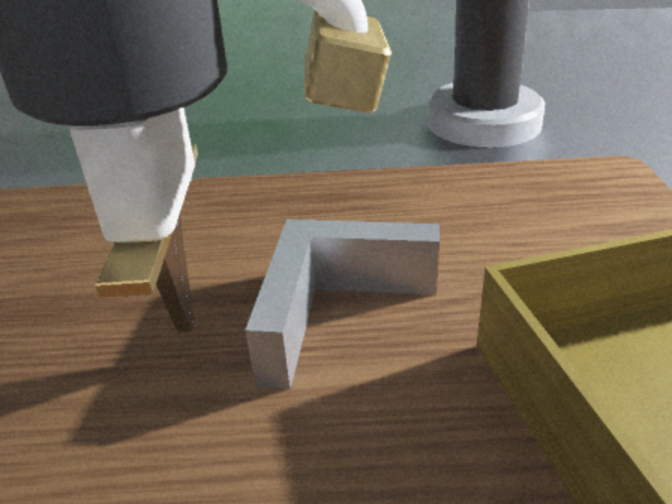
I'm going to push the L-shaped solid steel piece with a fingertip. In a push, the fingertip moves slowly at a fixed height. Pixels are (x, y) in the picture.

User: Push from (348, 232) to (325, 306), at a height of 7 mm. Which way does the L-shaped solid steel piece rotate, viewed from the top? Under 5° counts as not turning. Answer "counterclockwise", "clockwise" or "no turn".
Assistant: no turn

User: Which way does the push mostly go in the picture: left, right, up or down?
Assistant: down
